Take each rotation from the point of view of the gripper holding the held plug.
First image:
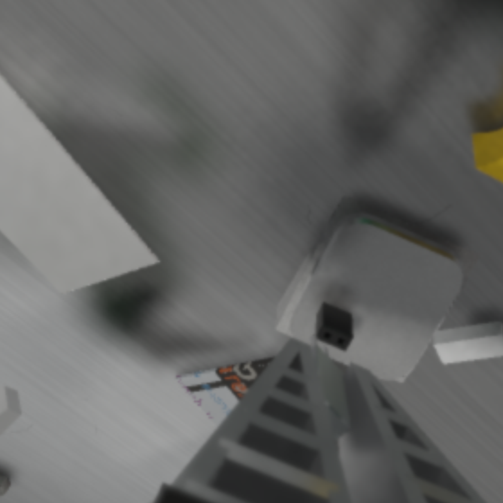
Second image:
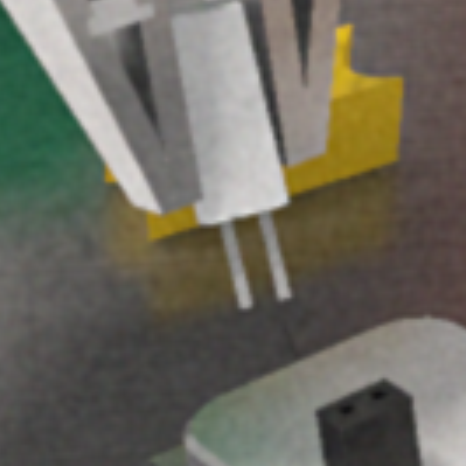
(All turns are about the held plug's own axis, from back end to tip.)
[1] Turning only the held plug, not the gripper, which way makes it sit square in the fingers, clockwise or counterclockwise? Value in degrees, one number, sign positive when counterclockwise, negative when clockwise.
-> 25
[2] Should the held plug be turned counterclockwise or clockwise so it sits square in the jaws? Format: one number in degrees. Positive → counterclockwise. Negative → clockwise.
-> 25
